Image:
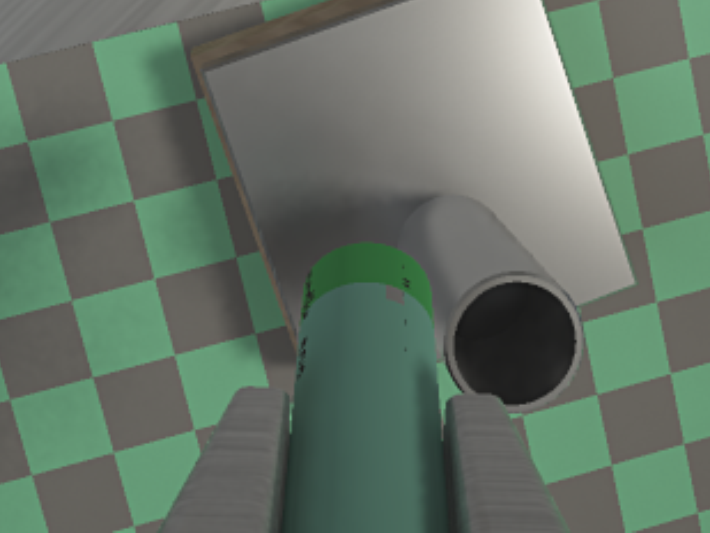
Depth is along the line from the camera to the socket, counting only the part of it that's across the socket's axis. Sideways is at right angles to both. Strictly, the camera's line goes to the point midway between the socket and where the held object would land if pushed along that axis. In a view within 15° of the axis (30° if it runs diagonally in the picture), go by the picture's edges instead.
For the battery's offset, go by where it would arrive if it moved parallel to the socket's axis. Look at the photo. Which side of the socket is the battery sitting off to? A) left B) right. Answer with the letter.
A
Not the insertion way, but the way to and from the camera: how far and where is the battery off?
18 mm too close to the camera
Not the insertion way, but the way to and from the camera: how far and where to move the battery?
18 mm farther from the camera
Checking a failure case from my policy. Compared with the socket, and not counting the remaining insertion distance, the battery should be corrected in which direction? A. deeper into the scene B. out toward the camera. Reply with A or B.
A
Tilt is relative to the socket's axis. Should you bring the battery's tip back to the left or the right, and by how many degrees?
The left, 14°
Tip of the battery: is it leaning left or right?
Right.
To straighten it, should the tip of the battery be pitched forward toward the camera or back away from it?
The tip should be pitched back away from the camera.
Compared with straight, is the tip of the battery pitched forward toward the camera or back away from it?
The tip is pitched forward toward the camera.
